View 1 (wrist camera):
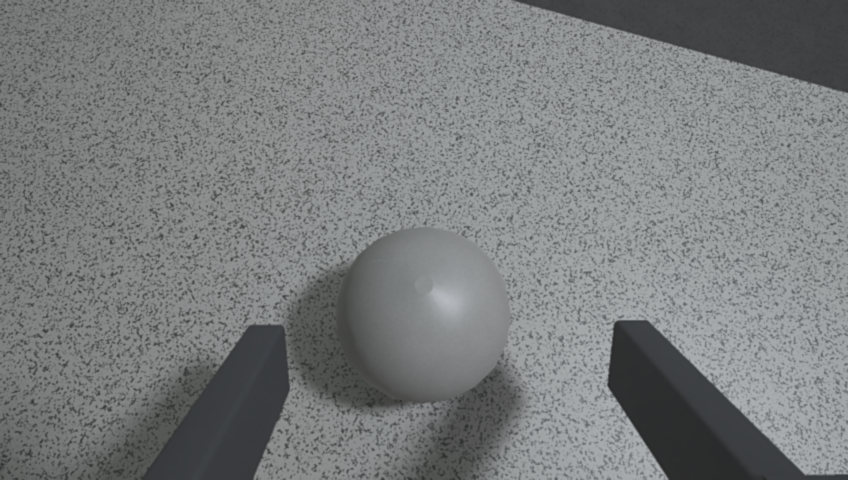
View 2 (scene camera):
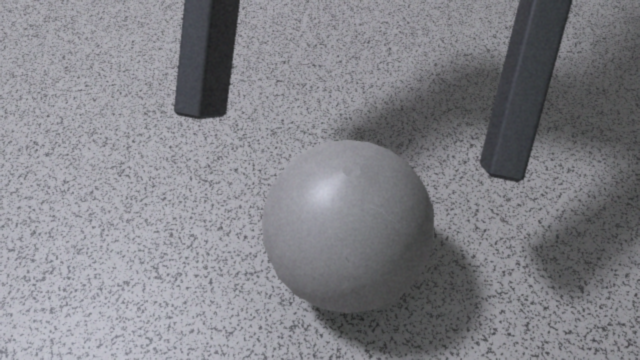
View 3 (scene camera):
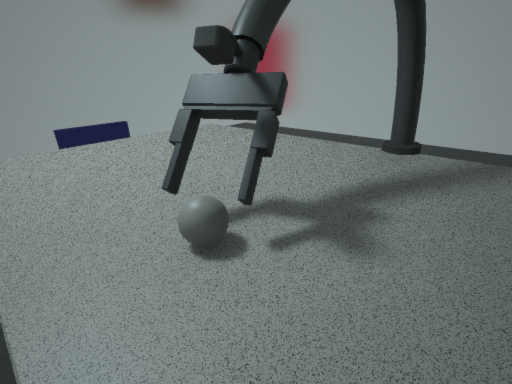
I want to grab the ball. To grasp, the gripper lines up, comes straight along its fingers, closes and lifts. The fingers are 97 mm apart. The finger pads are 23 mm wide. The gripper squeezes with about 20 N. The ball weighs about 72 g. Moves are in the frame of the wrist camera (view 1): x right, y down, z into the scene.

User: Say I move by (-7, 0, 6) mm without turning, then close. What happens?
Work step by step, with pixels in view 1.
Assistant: Open fingertips: (270, 353) and (578, 349)
Their height above the table: 45 mm
Way in: clear.
The fingers overlap it by 9 mm from their tips.
They meet a corner or a slope.
That's too steep for friction to hold.
Answer: It slips out of the fingers as they lift.
